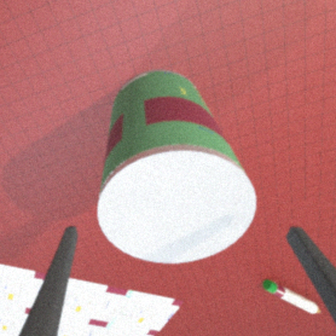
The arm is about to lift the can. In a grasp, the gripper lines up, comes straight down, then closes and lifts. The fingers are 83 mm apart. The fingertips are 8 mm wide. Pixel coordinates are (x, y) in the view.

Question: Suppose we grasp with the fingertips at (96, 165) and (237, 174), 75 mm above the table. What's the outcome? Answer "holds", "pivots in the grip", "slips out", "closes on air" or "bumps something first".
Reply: holds
